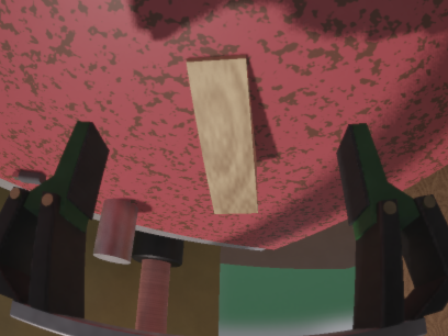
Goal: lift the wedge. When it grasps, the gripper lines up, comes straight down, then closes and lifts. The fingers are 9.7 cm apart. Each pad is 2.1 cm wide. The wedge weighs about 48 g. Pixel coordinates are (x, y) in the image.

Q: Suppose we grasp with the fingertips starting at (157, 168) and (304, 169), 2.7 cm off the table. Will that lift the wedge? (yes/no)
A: yes
